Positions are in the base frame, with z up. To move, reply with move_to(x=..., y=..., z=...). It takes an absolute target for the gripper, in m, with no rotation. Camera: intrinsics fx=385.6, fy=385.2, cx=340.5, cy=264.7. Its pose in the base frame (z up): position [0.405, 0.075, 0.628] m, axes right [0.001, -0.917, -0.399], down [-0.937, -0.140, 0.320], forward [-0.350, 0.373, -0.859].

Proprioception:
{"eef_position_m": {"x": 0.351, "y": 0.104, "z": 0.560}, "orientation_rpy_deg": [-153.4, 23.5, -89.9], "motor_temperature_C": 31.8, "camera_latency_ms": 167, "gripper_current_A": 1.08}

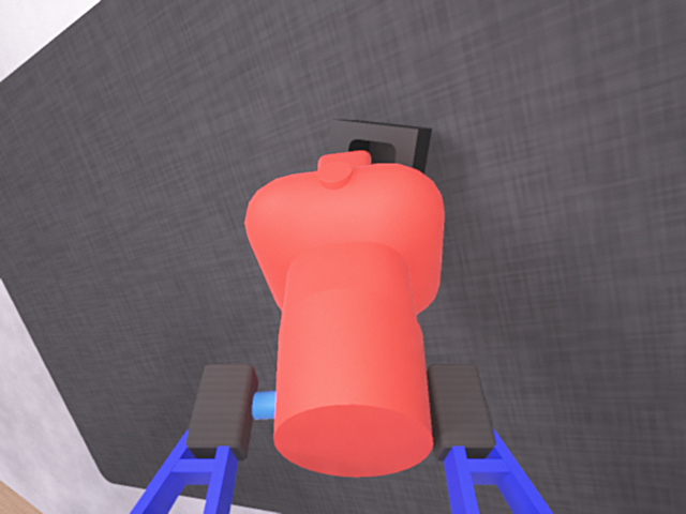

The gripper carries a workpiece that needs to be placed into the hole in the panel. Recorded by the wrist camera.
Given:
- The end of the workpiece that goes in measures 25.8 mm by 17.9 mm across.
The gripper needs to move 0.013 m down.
move_to(x=0.351, y=0.104, z=0.547)
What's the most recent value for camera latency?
167 ms
